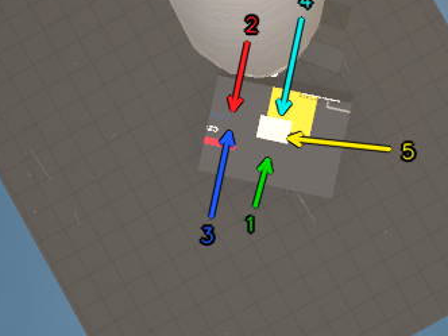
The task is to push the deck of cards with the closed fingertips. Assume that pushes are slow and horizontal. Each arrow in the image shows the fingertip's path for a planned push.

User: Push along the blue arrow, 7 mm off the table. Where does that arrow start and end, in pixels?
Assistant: From (211, 216) to (229, 132)

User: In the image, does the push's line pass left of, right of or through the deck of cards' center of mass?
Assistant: Left of it

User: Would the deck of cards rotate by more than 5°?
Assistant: Yes.
